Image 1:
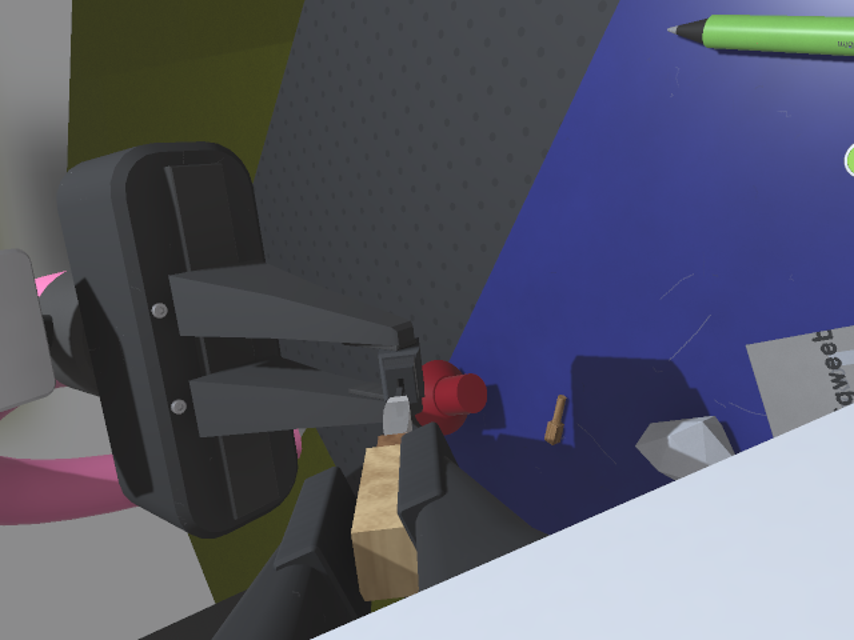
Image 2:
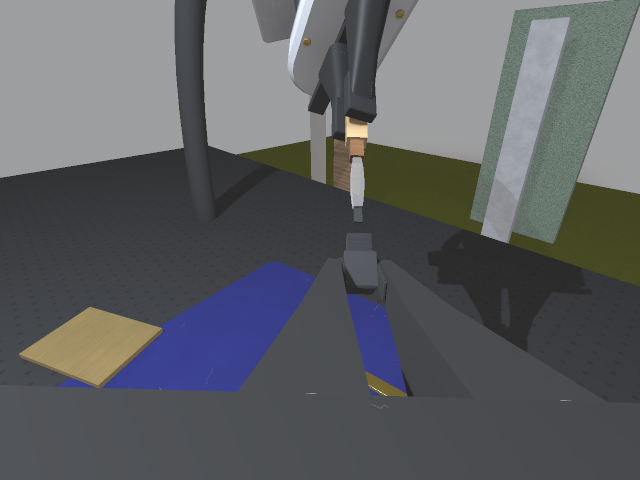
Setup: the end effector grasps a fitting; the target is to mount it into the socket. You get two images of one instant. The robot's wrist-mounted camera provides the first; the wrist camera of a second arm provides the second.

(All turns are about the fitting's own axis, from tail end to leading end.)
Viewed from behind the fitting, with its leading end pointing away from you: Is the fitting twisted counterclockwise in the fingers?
No
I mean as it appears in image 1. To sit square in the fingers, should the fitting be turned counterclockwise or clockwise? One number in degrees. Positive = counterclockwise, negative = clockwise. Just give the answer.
19
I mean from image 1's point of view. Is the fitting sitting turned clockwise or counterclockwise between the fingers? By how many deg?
Clockwise, 19°
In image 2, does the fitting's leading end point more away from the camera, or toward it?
Toward
